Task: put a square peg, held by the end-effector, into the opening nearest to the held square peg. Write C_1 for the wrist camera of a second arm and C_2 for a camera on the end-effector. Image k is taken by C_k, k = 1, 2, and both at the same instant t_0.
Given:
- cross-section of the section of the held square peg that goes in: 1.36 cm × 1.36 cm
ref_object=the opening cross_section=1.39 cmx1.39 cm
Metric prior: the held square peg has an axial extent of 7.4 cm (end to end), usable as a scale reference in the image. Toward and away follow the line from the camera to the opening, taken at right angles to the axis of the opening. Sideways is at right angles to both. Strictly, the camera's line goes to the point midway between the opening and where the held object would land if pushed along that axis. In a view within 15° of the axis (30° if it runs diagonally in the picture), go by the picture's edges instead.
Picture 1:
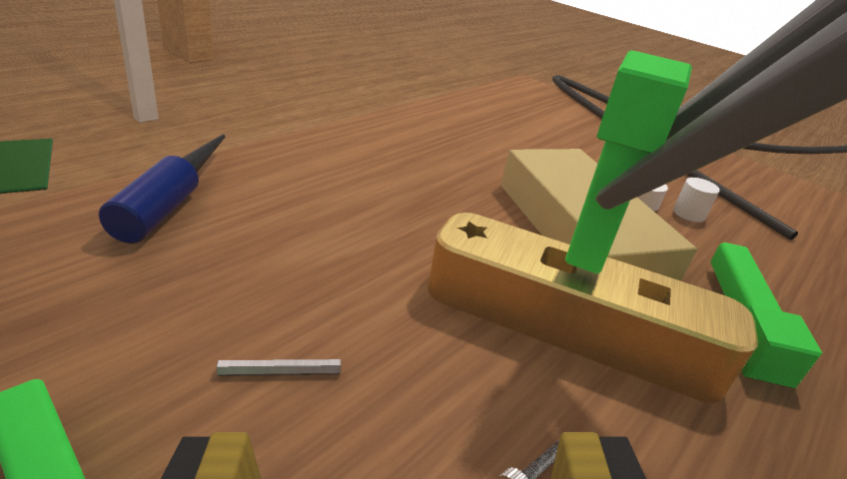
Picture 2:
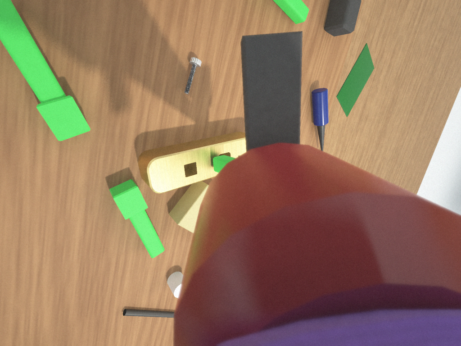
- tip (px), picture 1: x=585, y=258
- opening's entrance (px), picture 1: x=560, y=259
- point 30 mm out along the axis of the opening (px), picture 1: x=583, y=191
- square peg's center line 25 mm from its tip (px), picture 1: x=606, y=203
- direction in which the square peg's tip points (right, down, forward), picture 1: [-0.10, 0.78, 0.62]
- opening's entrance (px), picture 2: x=224, y=160
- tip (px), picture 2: x=219, y=163
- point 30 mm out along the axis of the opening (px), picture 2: x=245, y=169
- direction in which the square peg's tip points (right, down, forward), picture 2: [-0.58, -0.20, 0.79]
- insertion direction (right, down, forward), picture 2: [-0.58, -0.28, 0.76]
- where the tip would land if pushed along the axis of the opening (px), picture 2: x=217, y=162
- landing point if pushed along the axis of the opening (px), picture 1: x=582, y=267
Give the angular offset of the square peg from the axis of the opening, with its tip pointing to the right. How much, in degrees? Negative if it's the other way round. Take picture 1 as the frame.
0
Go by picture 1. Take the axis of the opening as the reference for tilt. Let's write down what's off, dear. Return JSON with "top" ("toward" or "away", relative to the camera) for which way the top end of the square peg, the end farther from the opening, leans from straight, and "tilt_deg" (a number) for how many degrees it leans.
{"top": "toward", "tilt_deg": 5}
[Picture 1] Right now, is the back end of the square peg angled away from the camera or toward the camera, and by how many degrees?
Toward the camera, 5 degrees
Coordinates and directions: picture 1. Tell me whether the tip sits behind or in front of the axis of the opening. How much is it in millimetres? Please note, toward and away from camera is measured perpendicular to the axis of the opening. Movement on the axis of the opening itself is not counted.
0 mm
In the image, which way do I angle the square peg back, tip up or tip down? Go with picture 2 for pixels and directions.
Tip up
